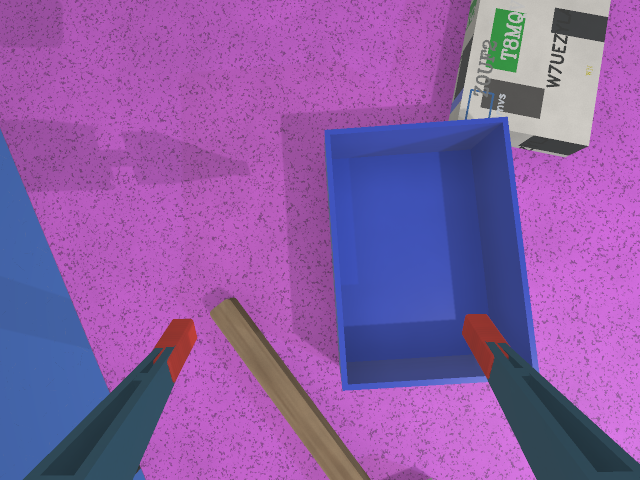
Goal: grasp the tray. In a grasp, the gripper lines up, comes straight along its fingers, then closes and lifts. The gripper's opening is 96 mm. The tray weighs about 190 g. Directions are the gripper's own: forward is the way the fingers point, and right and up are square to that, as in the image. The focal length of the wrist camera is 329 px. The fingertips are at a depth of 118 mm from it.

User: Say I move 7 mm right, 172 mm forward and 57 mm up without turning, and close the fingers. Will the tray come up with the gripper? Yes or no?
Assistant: No
